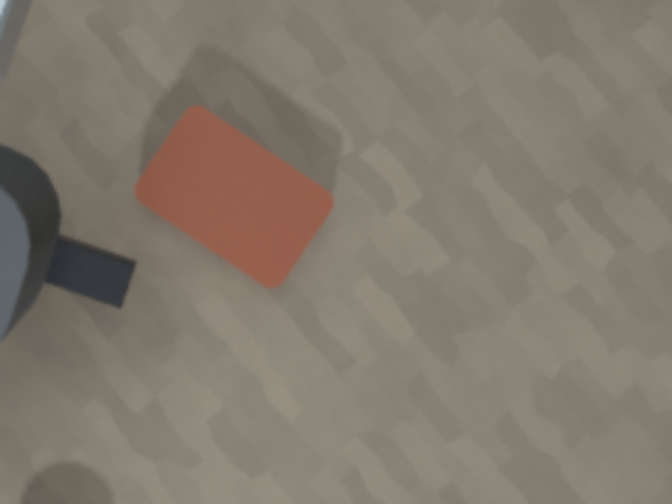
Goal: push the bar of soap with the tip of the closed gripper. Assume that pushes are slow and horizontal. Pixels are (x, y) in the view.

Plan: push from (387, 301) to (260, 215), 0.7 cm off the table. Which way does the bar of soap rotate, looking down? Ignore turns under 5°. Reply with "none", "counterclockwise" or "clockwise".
none
